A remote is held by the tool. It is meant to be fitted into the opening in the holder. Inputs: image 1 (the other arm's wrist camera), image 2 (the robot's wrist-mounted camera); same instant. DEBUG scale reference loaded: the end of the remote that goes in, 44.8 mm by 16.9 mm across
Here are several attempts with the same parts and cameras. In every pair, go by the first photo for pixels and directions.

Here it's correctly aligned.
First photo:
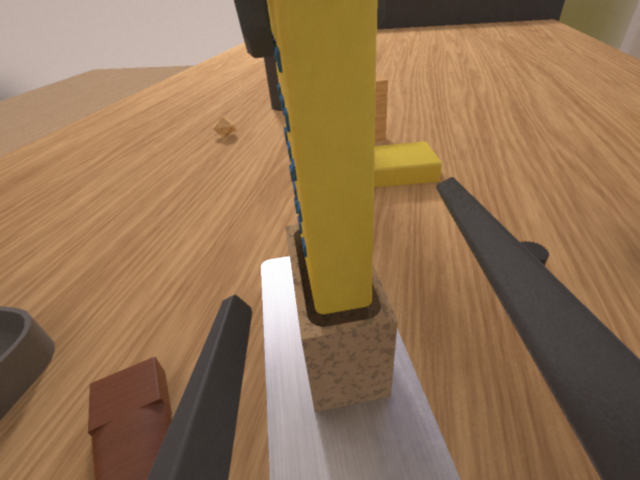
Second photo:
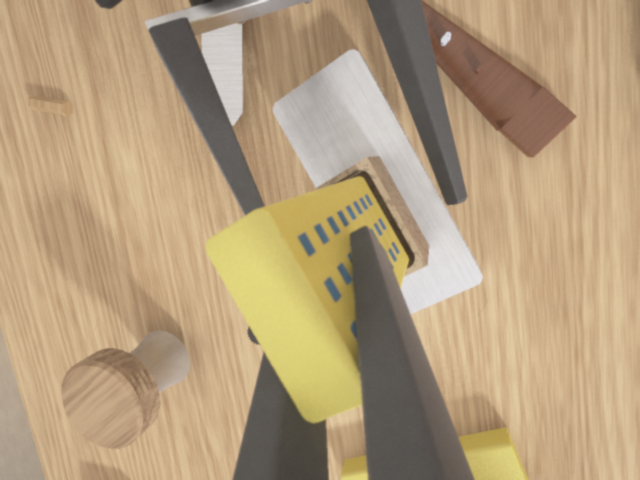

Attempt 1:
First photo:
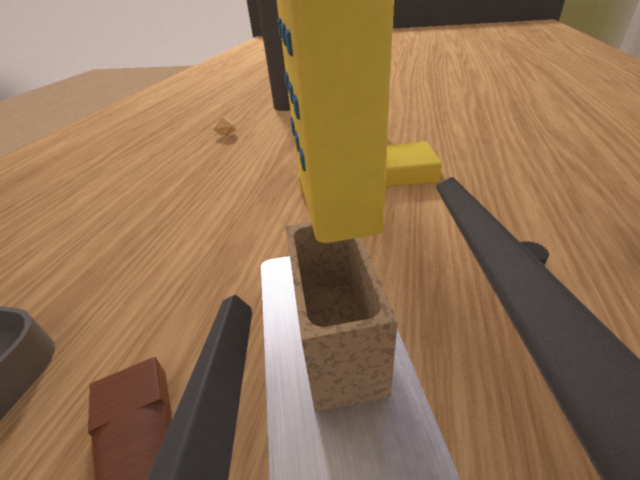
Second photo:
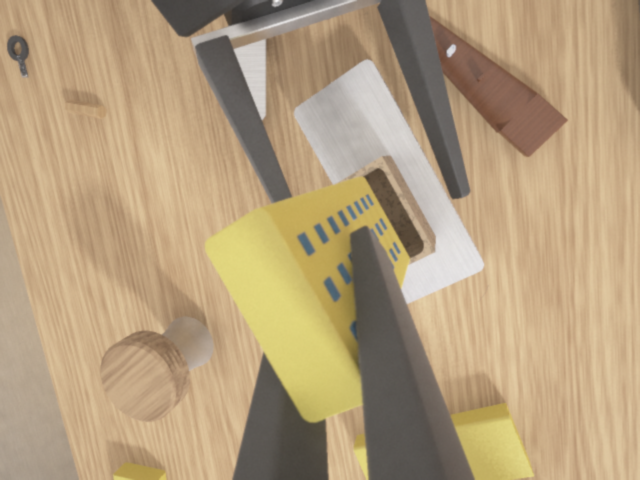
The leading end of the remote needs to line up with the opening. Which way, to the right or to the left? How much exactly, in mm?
2.4 mm left
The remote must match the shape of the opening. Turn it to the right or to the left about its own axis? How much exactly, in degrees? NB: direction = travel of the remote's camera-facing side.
0°
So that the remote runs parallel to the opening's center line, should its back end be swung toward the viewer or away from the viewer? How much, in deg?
0°
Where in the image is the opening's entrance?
(331, 265)
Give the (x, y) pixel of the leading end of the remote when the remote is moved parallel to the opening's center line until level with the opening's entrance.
(338, 267)
